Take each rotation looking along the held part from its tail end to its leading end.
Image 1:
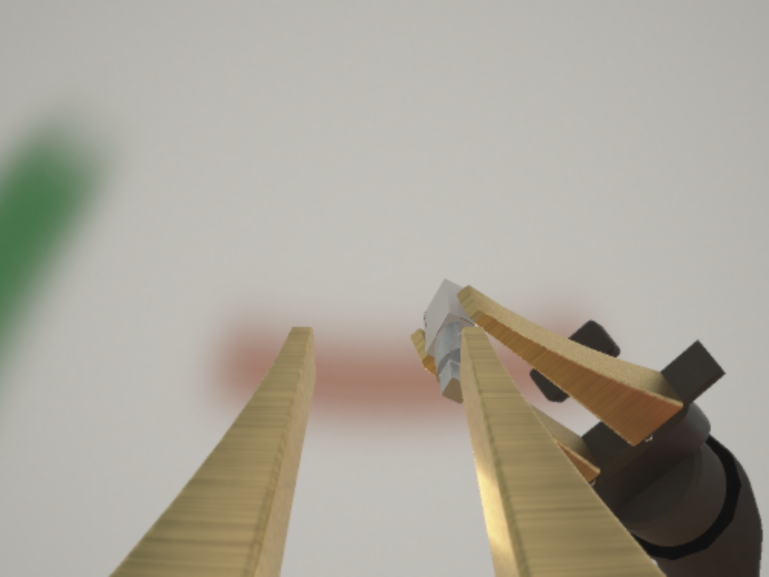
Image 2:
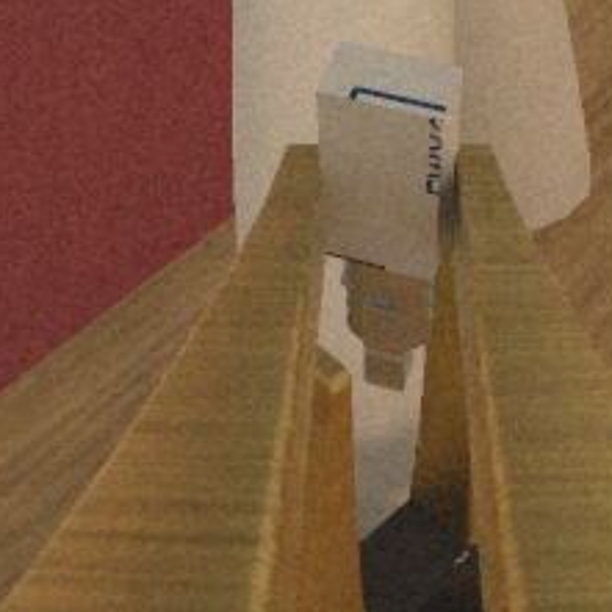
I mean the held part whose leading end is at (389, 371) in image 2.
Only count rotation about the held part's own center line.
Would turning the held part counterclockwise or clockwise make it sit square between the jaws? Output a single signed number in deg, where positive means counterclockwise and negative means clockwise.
17
